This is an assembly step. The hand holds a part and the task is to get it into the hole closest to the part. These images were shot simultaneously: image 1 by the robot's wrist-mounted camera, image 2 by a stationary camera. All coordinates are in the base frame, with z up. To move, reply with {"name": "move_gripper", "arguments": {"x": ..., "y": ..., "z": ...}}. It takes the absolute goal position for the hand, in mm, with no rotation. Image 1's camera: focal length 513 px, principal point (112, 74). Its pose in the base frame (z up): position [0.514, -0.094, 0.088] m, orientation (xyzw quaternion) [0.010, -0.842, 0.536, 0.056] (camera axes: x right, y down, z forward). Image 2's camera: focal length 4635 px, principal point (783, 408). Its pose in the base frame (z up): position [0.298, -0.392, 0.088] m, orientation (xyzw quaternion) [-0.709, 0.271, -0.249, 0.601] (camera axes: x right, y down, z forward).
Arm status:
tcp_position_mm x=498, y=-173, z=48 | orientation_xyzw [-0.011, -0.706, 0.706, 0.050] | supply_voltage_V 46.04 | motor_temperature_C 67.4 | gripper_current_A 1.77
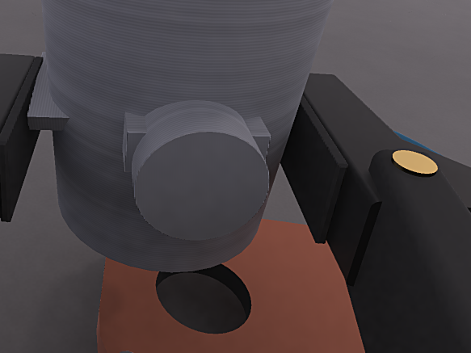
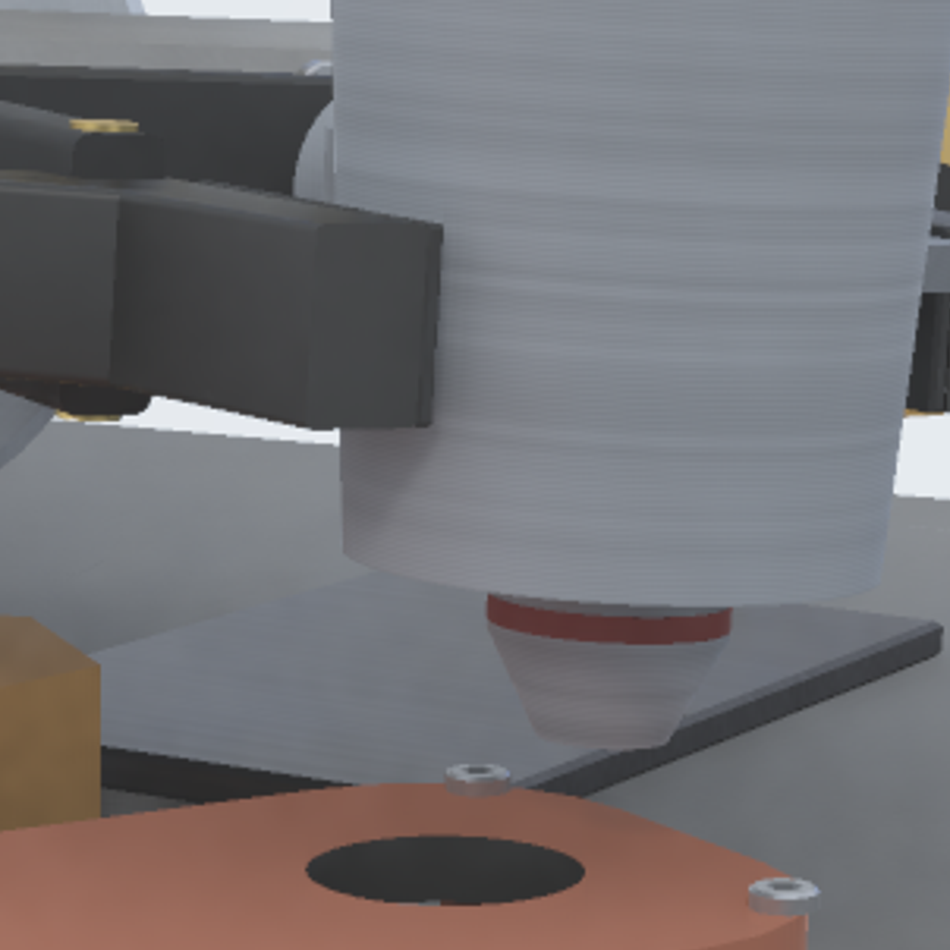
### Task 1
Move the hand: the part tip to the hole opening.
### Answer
{"name": "move_gripper", "arguments": {"x": 487, "y": -170, "z": 40}}
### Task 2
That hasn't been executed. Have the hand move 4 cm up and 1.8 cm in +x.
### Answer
{"name": "move_gripper", "arguments": {"x": 516, "y": -173, "z": 88}}
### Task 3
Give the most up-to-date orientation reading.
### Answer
[-0.011, -0.706, 0.706, 0.050]
